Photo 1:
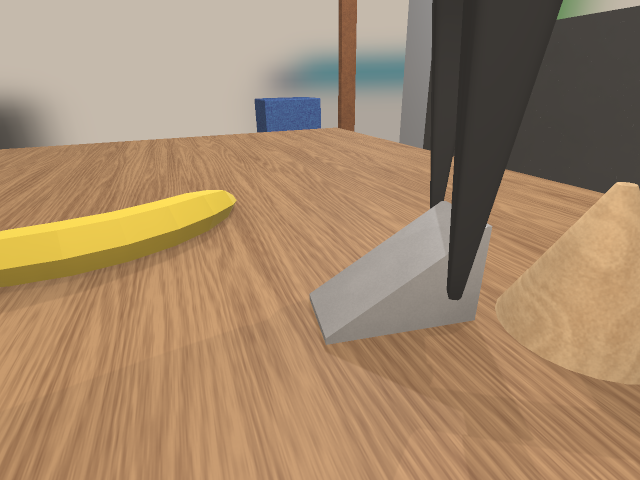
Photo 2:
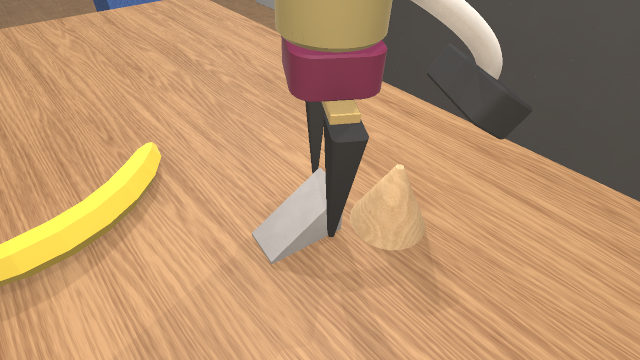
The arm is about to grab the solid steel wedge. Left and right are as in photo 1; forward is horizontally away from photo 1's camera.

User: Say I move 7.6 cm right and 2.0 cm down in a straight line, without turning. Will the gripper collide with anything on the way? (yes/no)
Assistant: yes
